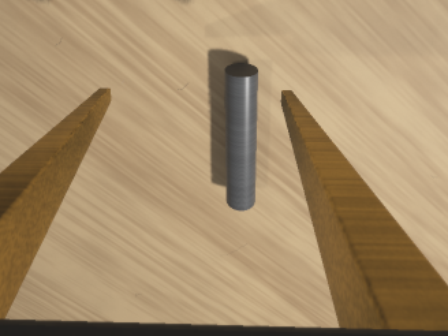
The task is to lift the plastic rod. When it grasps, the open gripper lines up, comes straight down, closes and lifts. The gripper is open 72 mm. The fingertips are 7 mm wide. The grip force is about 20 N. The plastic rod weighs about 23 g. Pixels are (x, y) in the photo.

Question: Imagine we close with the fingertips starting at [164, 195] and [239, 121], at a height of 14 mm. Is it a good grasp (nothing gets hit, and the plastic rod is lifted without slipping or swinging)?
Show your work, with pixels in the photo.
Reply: Way in: a finger hits the plastic rod at [242, 120].
Answer: No.
